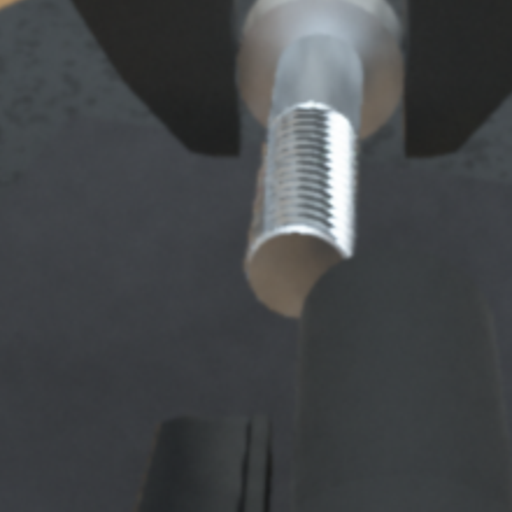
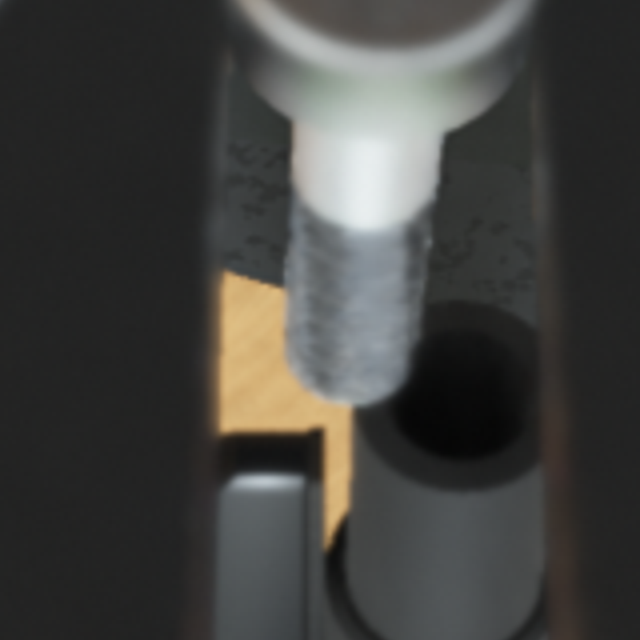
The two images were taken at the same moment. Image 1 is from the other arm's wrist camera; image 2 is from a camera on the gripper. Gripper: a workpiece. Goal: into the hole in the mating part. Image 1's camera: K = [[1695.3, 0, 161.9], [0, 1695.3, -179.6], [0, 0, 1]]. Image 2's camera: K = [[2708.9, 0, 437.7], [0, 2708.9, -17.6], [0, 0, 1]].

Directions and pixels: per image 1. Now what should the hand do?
Move the workpiece 6.8 mm to the right. Then slide it straight in.
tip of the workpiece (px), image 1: [298, 274]
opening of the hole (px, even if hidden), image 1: [395, 331]
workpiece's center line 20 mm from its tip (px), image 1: [312, 140]
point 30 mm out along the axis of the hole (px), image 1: [387, 123]
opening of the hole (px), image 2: [460, 394]
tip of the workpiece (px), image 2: [349, 349]
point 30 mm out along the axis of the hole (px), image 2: [486, 112]
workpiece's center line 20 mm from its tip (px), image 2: [365, 159]
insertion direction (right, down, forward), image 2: [-0.04, 0.61, 0.79]
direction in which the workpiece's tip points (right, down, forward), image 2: [-0.07, 0.61, 0.79]
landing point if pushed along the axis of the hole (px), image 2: [348, 399]
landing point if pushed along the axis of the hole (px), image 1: [296, 323]
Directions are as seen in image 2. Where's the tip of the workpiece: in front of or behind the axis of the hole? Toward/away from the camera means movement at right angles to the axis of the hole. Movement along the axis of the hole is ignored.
in front
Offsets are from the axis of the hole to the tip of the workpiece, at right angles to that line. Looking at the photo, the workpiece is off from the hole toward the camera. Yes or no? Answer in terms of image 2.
Yes
